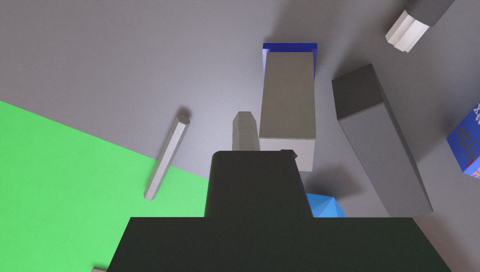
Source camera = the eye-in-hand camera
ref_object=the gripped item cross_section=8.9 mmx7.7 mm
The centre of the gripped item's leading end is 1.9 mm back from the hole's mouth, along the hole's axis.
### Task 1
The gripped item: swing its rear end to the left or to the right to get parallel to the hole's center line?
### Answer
Left
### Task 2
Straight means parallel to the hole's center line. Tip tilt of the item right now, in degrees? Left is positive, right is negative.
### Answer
+6°
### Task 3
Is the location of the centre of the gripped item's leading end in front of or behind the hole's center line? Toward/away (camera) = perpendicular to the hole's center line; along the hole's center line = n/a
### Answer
In front
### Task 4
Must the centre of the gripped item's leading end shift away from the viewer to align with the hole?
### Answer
Yes
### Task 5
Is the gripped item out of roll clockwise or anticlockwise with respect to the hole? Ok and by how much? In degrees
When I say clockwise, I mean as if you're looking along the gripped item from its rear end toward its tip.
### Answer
Clockwise, 3°
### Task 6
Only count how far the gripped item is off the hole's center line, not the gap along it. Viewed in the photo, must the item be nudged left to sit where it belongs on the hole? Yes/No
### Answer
No
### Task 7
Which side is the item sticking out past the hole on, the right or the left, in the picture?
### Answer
left
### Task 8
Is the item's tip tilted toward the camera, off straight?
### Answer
No.
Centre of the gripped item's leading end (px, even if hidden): (244, 120)
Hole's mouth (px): (286, 155)
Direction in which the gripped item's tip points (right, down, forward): [-0.01, -0.37, 0.93]
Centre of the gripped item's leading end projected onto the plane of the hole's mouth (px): (244, 117)
